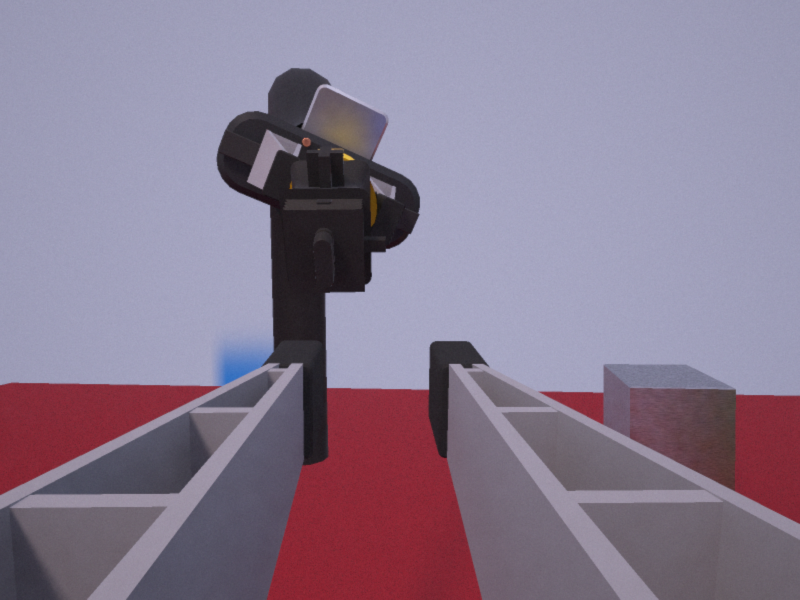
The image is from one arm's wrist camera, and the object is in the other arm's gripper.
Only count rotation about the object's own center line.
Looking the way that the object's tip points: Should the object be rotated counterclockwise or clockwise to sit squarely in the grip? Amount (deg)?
counterclockwise, 25°
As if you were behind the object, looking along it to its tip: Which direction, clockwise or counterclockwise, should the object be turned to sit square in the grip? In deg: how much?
counterclockwise, 25°
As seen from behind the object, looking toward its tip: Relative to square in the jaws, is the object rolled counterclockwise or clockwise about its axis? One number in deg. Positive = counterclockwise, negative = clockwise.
-25
